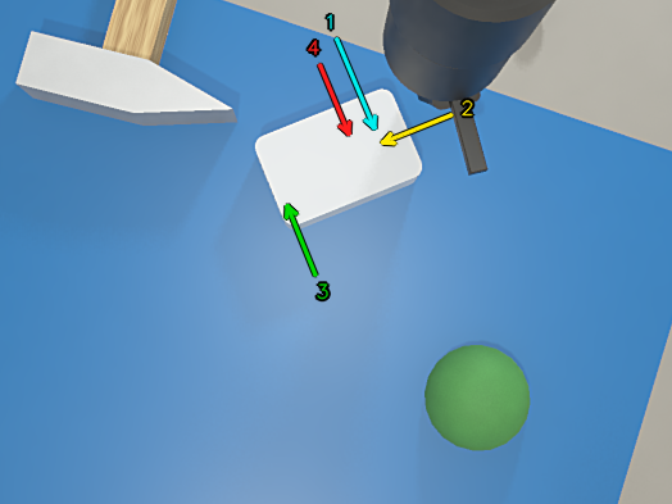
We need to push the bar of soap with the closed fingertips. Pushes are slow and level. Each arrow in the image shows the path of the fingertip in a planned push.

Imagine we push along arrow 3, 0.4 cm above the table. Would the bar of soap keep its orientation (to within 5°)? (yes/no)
no
